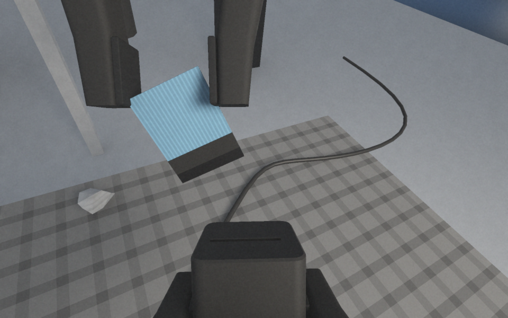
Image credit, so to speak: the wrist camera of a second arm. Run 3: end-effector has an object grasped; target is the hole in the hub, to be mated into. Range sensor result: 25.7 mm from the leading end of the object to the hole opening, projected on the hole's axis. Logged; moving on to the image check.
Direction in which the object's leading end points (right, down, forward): [0.39, 0.79, 0.46]
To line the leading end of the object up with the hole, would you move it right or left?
Right
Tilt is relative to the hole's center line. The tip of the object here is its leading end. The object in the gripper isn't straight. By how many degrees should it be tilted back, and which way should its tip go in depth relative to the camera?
23°, tip toward the camera
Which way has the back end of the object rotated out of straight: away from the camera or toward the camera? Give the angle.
Toward the camera, 23°
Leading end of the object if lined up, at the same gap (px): [244, 169]
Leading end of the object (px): [213, 169]
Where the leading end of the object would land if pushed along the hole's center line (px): [214, 238]
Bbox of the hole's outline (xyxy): [209, 237, 281, 241]
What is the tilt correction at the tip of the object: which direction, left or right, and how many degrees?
Left, 25°
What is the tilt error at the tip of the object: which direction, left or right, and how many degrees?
Right, 25°
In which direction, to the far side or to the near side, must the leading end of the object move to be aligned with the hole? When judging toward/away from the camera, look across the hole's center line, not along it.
Near side
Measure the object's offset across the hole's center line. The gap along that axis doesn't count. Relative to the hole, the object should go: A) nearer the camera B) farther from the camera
A
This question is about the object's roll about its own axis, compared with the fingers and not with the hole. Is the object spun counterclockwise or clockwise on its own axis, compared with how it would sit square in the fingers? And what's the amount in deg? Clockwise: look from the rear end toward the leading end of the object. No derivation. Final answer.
5 deg counterclockwise
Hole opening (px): [245, 239]
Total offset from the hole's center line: 12 mm
